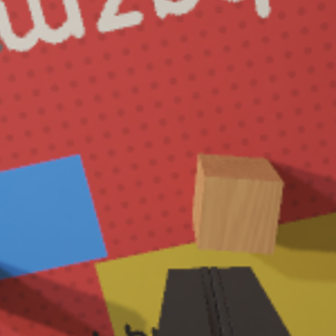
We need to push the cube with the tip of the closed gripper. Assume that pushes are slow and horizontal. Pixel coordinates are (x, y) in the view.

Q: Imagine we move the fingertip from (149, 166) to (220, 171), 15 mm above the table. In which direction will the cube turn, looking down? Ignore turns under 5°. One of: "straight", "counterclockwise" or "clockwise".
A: clockwise
